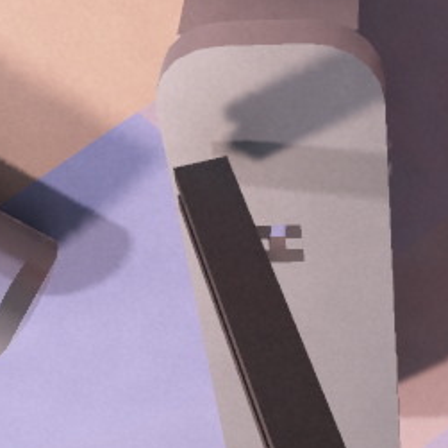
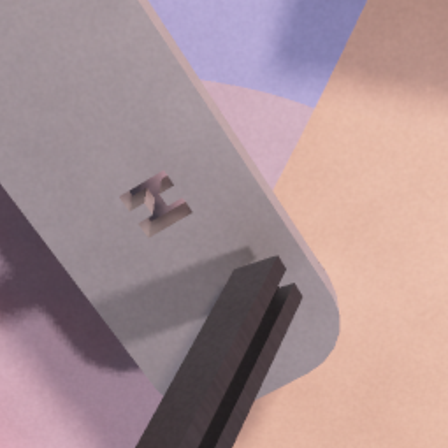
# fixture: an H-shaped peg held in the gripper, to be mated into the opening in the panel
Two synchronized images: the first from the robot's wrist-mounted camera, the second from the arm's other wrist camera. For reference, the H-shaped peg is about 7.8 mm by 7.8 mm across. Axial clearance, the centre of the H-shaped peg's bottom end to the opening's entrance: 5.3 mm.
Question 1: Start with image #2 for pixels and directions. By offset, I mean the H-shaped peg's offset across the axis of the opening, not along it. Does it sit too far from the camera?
Yes.

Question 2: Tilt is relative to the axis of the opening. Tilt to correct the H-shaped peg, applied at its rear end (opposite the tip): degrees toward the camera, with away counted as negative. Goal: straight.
10°

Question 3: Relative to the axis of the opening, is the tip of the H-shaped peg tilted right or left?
Right

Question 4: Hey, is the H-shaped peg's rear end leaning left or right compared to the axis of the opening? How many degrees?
Left, 17 deg

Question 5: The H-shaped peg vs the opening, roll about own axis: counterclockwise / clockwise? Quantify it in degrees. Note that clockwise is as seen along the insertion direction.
Clockwise, 2 deg

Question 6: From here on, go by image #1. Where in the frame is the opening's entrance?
(277, 244)

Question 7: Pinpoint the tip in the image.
(202, 182)

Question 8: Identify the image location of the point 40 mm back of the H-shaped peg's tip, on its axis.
(281, 389)

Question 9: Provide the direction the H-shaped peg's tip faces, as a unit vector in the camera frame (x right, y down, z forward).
[-0.34, -0.68, 0.66]

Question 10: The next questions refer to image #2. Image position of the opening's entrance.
(155, 204)

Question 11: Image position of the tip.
(268, 283)

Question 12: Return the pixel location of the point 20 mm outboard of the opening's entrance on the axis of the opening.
(147, 263)

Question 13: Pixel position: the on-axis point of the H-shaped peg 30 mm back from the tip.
(202, 411)

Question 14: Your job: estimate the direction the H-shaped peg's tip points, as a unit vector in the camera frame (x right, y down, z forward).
[0.37, -0.59, 0.72]

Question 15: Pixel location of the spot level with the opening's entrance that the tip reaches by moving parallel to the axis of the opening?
(267, 267)

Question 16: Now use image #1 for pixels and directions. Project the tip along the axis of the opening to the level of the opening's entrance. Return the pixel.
(206, 158)
